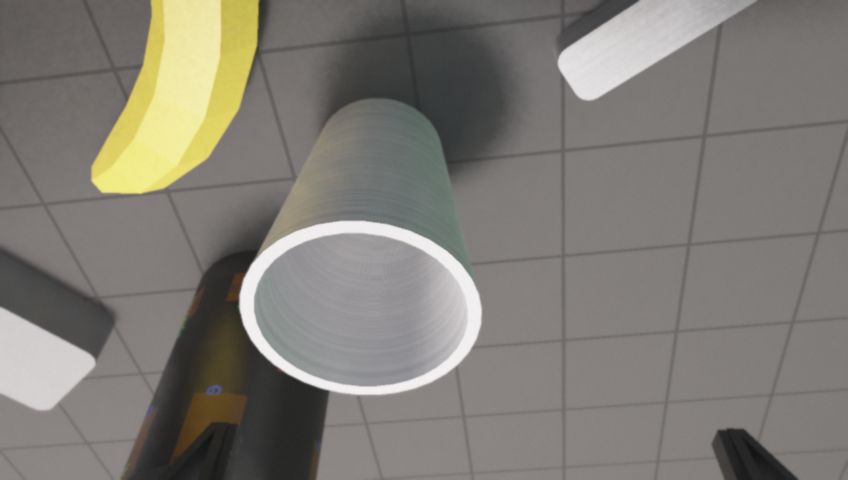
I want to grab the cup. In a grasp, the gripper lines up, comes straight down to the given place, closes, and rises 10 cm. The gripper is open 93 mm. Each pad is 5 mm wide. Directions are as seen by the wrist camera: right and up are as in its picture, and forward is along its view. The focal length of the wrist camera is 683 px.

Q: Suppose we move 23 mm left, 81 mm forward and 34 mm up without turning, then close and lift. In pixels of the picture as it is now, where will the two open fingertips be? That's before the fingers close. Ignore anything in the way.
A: (235, 250) and (530, 253)

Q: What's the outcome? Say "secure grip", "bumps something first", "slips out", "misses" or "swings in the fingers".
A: secure grip

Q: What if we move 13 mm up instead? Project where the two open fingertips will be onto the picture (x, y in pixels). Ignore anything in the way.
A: (240, 364) and (713, 370)

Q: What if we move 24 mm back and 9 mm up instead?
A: (200, 416) and (776, 423)
